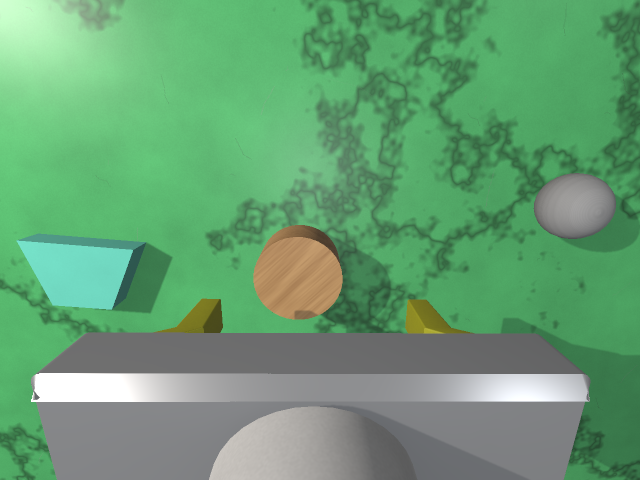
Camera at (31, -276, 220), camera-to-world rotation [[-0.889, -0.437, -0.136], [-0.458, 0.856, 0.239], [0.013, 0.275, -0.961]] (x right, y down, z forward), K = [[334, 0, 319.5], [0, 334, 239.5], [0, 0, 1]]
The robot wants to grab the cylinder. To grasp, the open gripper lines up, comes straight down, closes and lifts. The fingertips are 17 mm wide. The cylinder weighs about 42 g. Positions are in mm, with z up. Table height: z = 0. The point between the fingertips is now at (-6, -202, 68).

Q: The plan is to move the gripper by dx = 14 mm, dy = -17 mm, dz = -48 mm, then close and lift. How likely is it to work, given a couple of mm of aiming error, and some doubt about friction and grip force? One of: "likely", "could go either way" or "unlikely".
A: could go either way

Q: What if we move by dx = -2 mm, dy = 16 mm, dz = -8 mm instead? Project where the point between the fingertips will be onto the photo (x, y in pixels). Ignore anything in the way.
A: (304, 331)

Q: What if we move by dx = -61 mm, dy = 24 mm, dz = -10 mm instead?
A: (390, 381)
